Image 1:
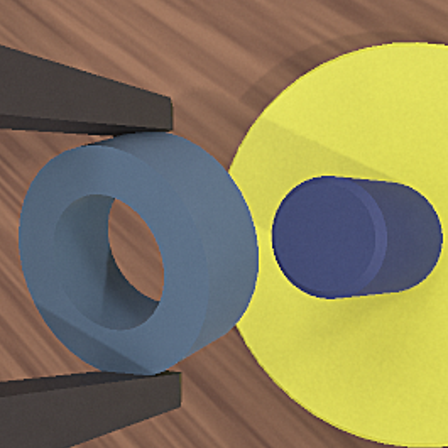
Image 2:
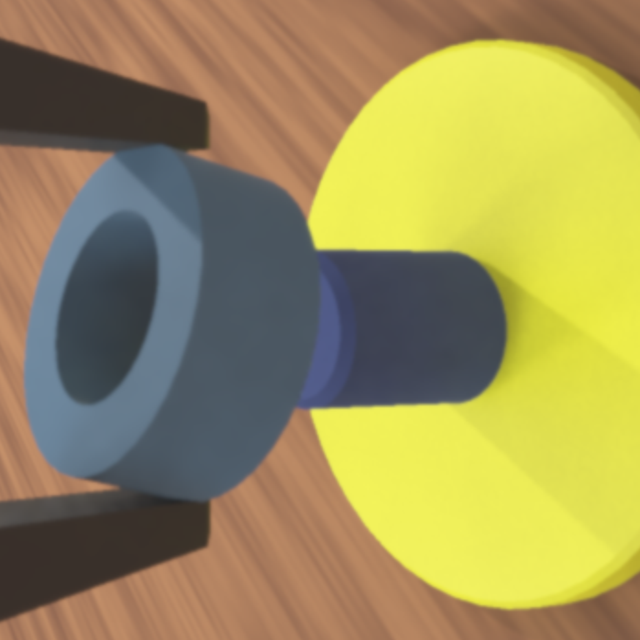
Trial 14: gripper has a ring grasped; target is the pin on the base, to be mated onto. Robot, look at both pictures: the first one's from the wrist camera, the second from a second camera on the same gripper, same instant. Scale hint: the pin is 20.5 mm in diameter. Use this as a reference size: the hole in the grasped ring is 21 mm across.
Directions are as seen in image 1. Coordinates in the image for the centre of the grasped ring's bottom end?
[159, 240]
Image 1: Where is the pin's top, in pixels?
[322, 237]
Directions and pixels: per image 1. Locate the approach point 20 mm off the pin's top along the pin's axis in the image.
[260, 237]
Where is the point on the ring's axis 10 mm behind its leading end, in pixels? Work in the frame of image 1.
[122, 255]
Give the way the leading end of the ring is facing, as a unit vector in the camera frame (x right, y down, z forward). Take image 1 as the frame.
[0.67, -0.19, 0.72]
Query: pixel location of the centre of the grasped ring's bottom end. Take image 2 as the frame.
[216, 336]
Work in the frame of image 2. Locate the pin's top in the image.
[295, 328]
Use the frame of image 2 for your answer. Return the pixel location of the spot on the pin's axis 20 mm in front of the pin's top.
[158, 330]
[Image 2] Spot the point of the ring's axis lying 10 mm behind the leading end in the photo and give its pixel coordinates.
[137, 315]
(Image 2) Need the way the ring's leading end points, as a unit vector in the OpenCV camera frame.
[0.89, 0.26, 0.38]
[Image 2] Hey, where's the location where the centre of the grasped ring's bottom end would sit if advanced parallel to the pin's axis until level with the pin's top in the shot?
[383, 334]
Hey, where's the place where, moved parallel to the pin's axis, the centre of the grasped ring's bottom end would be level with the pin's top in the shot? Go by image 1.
[234, 239]
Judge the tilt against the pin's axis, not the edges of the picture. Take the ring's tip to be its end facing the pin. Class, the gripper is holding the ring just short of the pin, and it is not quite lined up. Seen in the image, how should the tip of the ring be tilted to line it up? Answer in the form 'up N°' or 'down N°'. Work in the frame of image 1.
down 14°
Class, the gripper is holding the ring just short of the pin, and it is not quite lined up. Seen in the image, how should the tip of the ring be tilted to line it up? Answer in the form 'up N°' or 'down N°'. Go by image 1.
down 14°
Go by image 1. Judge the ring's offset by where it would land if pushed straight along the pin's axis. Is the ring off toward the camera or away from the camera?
away from the camera
